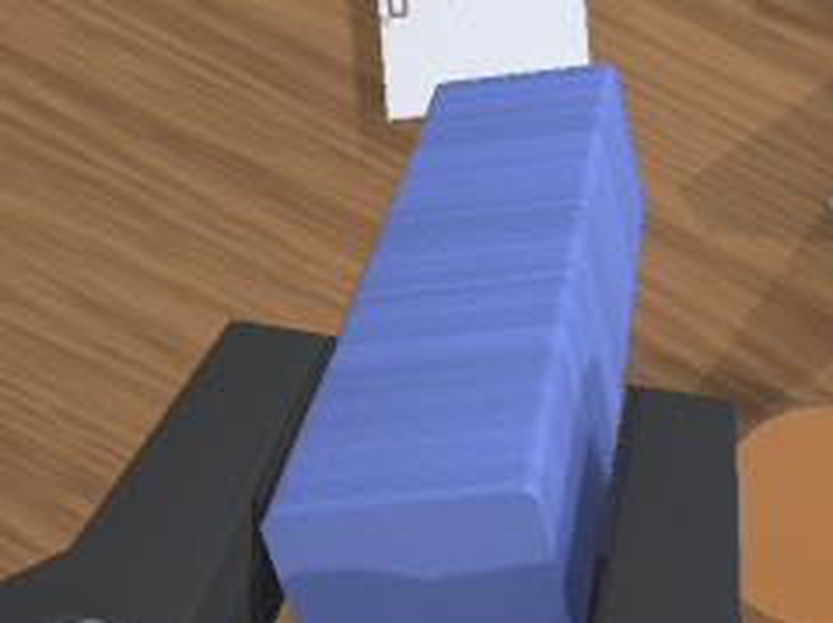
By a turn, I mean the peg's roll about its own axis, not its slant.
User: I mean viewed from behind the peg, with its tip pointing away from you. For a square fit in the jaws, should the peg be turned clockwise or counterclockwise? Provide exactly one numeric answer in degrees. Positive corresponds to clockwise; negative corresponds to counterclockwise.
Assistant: +16.9
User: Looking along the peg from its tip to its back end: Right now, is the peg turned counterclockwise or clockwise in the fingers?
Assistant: clockwise
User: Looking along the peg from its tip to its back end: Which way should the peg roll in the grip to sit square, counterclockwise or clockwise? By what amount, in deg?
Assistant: counterclockwise, 16.9 degrees
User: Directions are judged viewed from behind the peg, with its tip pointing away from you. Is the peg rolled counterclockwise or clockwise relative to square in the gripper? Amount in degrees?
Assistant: counterclockwise, 16.9 degrees
